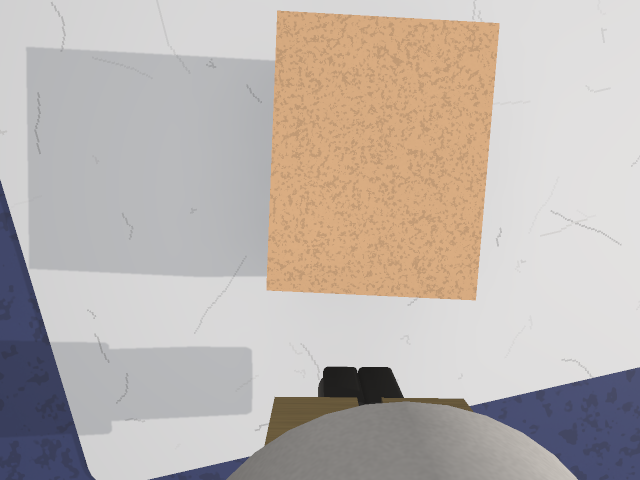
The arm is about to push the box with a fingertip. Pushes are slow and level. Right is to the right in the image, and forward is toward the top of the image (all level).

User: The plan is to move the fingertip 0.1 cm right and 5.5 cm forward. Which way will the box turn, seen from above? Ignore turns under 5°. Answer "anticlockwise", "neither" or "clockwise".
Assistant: neither

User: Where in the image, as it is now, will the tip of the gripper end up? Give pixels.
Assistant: [361, 234]
